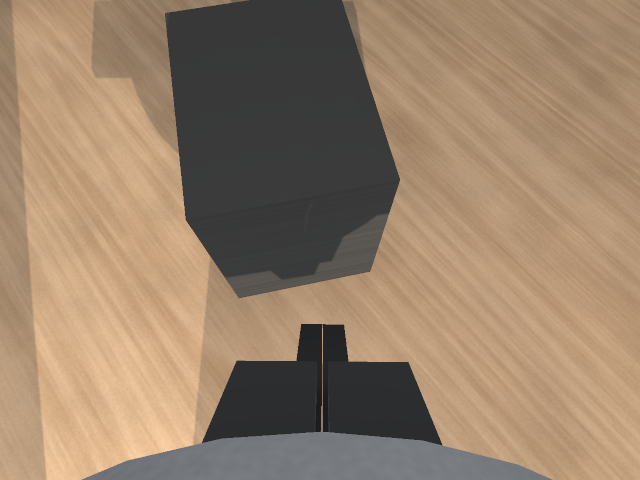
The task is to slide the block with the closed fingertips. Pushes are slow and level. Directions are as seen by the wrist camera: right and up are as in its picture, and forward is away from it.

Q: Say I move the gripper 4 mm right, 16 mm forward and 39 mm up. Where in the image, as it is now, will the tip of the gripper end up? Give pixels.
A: [335, 218]

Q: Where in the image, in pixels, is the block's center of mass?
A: [282, 160]

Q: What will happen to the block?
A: It slides, and turns counterclockwise by about 10° (seen from above).
